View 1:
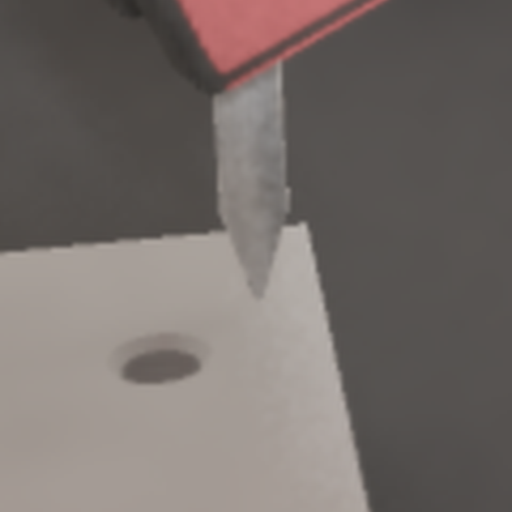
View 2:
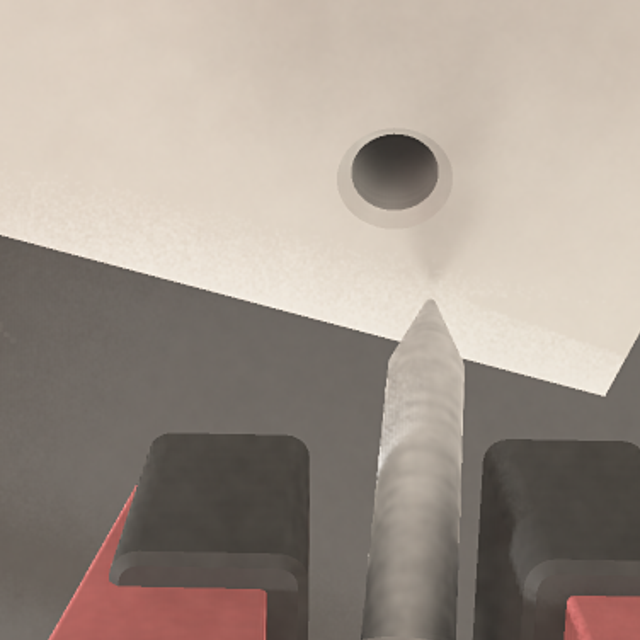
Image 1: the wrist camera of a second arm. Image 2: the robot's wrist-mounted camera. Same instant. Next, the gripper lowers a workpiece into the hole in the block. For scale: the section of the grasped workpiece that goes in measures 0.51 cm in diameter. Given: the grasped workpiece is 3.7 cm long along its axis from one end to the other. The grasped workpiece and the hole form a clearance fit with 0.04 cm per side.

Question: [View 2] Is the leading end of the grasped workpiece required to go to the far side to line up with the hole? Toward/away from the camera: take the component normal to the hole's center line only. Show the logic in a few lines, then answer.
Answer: View 2: tip at (430, 303), hole at (394, 179)
View 1: tip at (258, 297), hole at (159, 358)
Let g be the gap along the axis, d the offset away from view 2's camera, and s the offset to the right in view 2
s ≈ 2.4 mm
In view 2 it looks 8.7 mm out along the axis: 0.5 g + 0.87 d - 0.02 s = 8.7
In view 1 it looks 3.9 mm out along the axis: 0.88 g + 0.15 d + 0.45 s = 3.9
Solving: g = 1.7 mm, d = 9.1 mm
Answer: No

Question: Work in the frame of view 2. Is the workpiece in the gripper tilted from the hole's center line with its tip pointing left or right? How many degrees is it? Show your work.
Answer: Tip at (430, 303)
30 mm back along its center line: (409, 618)
If it were straight, that would be at (439, 617)
The difference has a component of 29.9 px left
At about 18.28 px/mm, that's 29.9 / 18.28 = 1.6 mm
Its tail end leans asin(1.6 / 30) = 3° that way, so its tip points right
Answer: 3° right
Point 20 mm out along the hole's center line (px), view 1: (133, 115)
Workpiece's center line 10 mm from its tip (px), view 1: (252, 184)
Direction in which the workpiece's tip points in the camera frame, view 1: [-0.04, 0.87, 0.48]
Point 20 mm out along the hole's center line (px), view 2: (393, 356)
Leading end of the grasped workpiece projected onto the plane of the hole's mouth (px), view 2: (430, 290)
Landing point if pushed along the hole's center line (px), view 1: (260, 315)

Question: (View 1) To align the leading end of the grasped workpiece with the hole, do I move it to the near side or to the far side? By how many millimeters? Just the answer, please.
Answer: 5.4 mm to the near side

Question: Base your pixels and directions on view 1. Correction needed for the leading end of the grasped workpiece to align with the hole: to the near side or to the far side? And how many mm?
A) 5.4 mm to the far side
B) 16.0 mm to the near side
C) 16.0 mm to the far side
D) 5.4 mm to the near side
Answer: D
